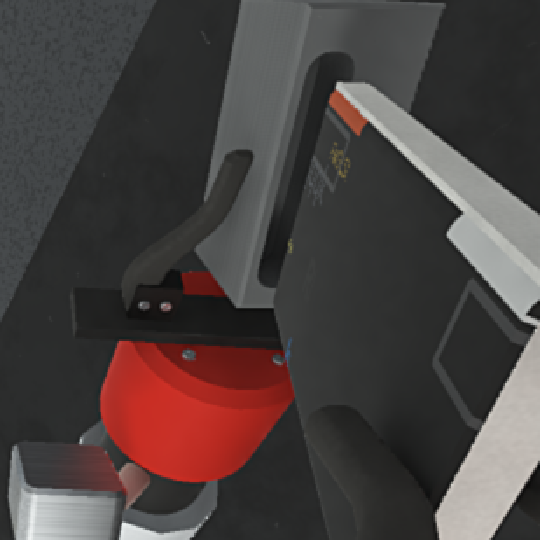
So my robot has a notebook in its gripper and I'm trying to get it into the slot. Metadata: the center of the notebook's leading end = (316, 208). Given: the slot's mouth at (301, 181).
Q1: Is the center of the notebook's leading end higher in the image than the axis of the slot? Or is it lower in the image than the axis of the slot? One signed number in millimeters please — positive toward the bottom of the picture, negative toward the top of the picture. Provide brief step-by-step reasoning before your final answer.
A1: Leading end at (316, 208), slot at (301, 181)
Gap along the axis ≈ 13.8 mm
Pushed straight in, it lands at (296, 194)
Its miss has a component of 13.9 px toward the bottom of the picture
Scale that way ≈ 3.69 px/mm
Offset = 13.9 / 3.69 = 3.8 mm
Answer: 3.8
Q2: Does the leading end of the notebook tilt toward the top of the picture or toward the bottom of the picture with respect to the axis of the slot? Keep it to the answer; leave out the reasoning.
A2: up
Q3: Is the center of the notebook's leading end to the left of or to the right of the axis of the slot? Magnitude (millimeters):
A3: 0.6 mm left
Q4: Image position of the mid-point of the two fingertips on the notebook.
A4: (398, 417)
